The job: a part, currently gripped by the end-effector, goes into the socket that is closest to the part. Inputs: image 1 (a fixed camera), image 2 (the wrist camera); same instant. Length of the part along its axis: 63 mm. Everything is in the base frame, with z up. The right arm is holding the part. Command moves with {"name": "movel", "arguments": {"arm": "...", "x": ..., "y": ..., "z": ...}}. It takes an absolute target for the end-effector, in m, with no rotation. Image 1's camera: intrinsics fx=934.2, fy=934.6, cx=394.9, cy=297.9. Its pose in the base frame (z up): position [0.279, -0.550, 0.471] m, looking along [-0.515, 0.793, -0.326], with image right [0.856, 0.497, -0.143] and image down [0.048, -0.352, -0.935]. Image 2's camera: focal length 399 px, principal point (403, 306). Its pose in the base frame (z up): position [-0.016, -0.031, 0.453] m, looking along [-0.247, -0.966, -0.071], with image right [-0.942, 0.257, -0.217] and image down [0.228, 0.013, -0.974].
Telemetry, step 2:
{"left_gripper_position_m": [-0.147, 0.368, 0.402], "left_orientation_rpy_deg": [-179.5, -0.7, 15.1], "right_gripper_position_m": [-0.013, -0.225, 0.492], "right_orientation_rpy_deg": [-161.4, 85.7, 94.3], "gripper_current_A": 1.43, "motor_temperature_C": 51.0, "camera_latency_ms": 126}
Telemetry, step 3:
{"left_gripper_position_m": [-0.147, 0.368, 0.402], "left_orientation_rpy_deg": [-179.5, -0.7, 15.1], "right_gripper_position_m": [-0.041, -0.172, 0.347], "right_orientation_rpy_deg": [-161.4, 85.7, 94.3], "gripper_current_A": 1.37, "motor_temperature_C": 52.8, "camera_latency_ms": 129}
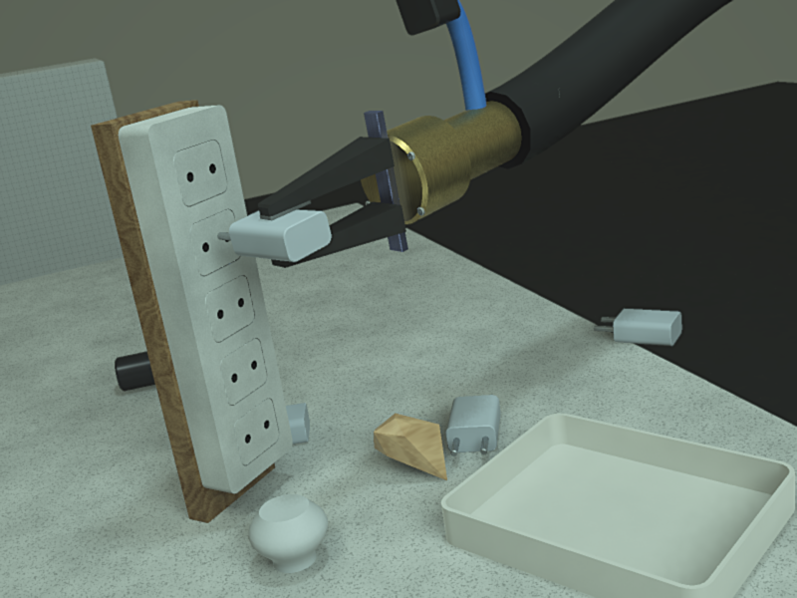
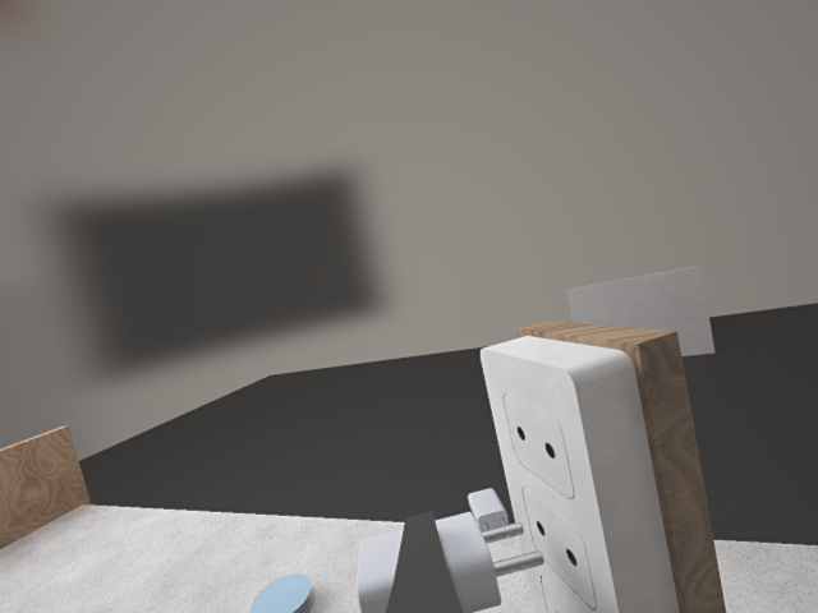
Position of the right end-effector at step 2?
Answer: [-0.013, -0.225, 0.492]

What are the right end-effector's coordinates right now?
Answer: [-0.041, -0.172, 0.347]

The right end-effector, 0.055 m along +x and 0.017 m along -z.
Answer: {"name": "movel", "arguments": {"arm": "right", "x": 0.014, "y": -0.172, "z": 0.330}}

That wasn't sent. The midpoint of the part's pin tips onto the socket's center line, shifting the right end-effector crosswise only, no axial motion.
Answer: {"name": "movel", "arguments": {"arm": "right", "x": -0.041, "y": -0.175, "z": 0.340}}
